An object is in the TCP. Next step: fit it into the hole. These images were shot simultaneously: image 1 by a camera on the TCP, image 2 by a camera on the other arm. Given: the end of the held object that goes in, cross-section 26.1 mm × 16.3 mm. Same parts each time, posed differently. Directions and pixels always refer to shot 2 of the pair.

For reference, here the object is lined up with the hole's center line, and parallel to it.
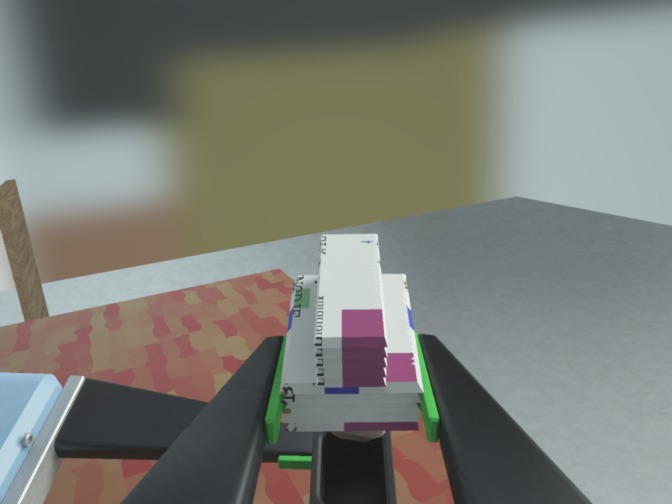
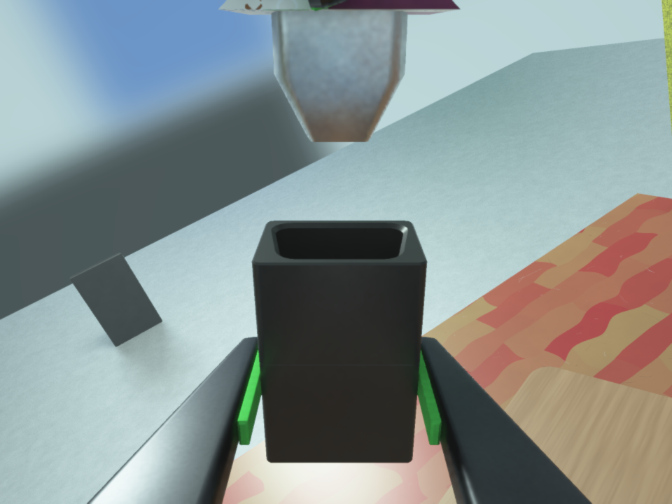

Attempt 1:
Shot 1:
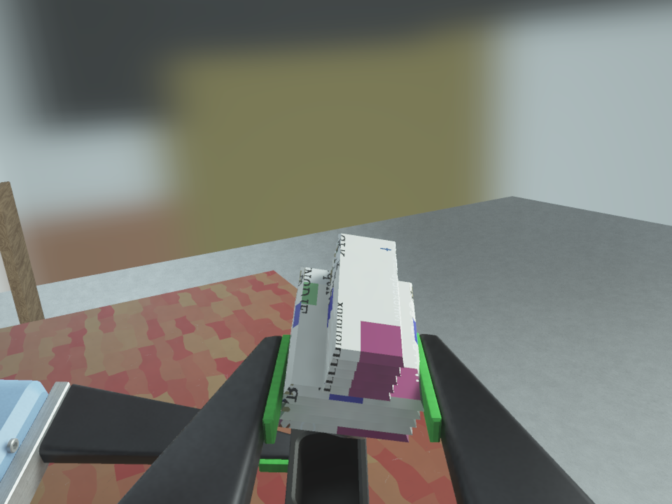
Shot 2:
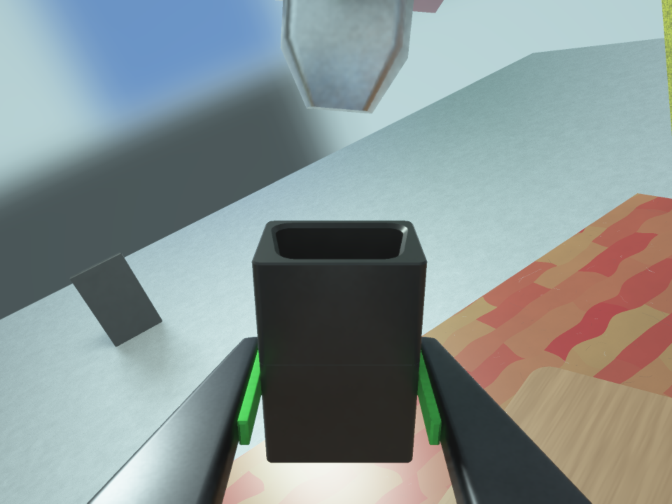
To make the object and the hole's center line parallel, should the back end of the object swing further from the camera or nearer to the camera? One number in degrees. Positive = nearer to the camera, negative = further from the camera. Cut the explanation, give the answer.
11
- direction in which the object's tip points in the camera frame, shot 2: [-0.08, 0.97, 0.21]

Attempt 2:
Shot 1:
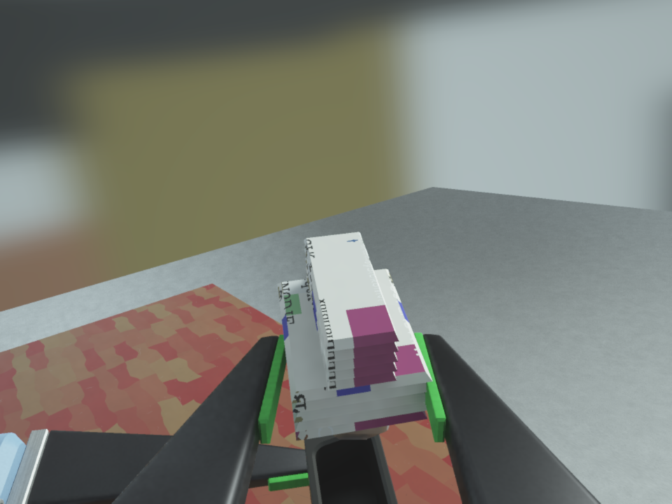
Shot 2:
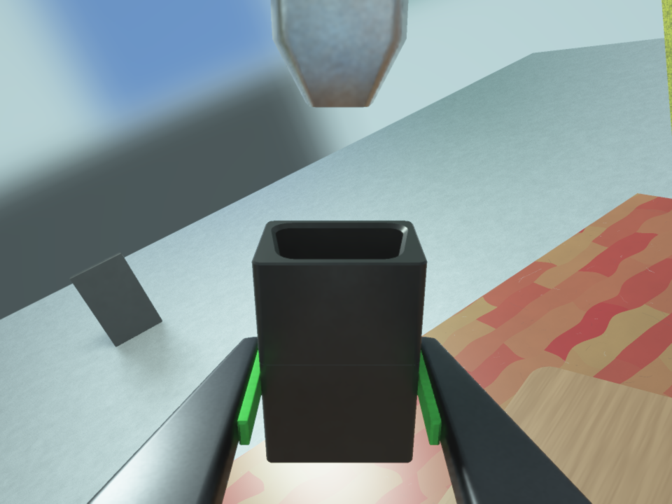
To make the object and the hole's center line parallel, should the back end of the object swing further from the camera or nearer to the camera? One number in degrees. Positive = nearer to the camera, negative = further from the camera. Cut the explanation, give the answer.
0
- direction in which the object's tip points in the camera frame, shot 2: [0.00, 0.92, 0.40]

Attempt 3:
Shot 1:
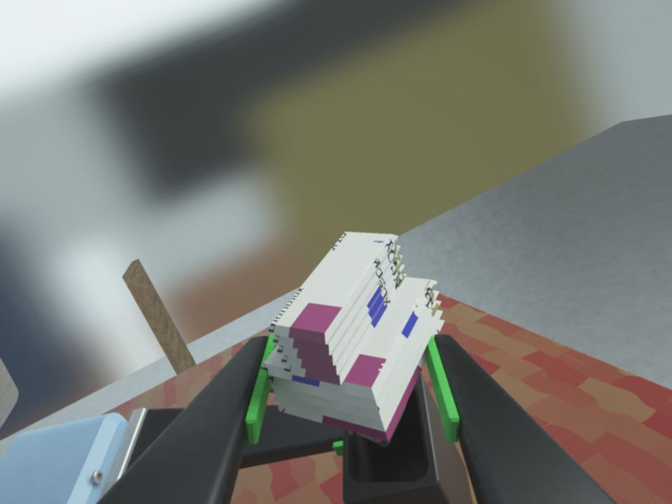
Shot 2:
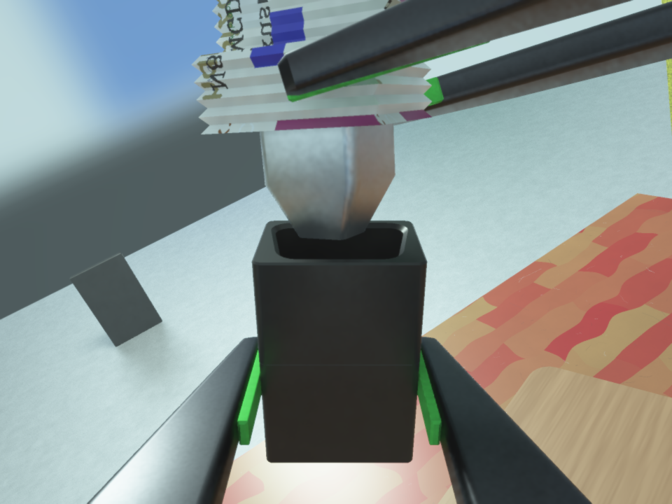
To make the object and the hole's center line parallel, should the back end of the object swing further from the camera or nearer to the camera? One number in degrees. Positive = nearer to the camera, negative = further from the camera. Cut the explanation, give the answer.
8
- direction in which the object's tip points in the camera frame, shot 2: [0.07, 0.96, 0.27]
